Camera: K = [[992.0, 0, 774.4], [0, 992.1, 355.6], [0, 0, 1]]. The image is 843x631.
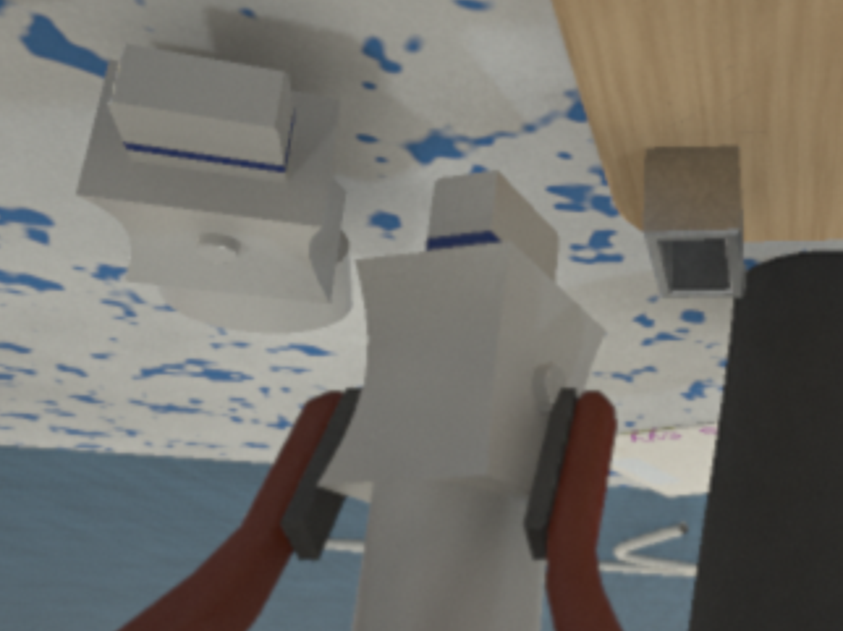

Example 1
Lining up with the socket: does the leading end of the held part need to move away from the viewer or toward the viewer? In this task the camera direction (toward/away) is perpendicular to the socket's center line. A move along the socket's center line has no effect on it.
away

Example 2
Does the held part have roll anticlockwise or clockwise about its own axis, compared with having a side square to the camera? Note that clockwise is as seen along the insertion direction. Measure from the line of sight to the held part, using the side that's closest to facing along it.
anticlockwise

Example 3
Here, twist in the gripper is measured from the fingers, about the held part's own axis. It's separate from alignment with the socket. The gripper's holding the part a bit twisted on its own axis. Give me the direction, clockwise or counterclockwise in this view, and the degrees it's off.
Counterclockwise, 13°

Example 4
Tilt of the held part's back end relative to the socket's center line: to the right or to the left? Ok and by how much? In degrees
left, 1°

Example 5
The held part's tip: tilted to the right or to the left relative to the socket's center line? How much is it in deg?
right, 1°

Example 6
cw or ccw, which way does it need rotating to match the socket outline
cw

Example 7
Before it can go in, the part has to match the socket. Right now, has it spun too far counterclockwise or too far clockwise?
counterclockwise

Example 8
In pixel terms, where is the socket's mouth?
[697, 268]

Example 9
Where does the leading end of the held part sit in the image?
[501, 206]

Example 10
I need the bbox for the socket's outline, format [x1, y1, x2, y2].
[660, 239, 730, 293]

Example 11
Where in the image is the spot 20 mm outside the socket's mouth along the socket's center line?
[696, 418]

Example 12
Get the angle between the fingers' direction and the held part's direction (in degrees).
29°

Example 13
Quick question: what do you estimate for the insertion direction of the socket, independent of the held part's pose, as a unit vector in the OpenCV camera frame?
[-0.02, -0.94, 0.35]

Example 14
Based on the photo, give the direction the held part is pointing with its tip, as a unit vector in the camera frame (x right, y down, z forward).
[0.00, -0.94, 0.35]

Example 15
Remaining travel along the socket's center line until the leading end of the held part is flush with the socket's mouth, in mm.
1 mm

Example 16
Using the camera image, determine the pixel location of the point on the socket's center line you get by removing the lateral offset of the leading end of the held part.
[697, 275]

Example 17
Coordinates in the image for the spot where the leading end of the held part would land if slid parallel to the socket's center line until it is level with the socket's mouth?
[501, 198]
